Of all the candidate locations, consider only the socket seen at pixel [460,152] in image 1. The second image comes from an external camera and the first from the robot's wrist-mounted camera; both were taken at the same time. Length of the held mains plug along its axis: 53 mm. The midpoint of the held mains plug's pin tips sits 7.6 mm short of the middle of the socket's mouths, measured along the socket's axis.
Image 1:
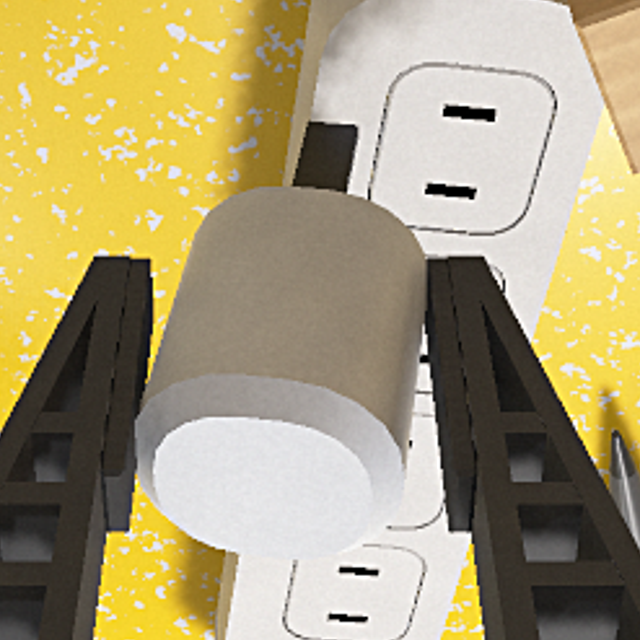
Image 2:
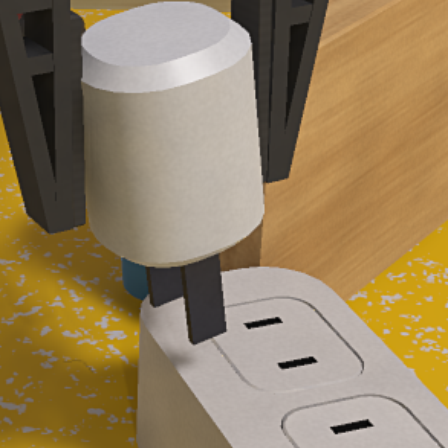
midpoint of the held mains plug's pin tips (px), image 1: (333,168)
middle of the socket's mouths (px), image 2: (280,342)
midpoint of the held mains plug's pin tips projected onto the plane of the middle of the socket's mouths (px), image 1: (332,132)
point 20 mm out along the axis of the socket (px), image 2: (288,242)
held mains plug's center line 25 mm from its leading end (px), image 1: (304,300)
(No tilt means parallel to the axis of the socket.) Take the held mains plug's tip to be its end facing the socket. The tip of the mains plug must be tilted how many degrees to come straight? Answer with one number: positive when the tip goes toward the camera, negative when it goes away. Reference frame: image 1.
+2°
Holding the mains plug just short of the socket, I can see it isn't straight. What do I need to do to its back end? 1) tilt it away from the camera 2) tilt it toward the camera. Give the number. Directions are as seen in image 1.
1
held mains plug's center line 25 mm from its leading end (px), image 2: (173,192)
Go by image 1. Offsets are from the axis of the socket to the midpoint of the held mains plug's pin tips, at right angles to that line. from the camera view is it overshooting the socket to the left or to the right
to the left
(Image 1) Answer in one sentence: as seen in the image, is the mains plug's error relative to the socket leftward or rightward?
Its error is leftward.
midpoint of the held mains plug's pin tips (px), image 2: (187,319)
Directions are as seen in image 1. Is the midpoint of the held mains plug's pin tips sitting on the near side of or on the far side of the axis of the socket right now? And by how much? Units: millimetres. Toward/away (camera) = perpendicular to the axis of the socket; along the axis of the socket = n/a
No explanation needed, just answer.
5 mm to the near side
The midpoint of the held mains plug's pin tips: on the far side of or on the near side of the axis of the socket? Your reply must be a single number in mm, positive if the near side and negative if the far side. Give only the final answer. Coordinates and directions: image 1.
5
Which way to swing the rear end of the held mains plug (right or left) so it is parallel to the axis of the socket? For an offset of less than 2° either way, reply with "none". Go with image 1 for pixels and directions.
right
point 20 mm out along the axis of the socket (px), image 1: (472,253)
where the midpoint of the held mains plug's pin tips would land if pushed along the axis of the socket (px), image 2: (186,356)
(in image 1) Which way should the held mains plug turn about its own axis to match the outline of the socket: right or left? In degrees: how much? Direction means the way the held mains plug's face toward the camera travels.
7° right
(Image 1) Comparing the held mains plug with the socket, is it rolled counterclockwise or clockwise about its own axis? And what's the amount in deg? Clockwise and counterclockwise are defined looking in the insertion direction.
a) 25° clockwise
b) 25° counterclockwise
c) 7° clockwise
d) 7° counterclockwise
d
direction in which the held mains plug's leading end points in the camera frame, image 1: [0.15, -0.61, 0.78]
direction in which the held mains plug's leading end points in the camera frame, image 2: [0.17, 0.86, 0.49]
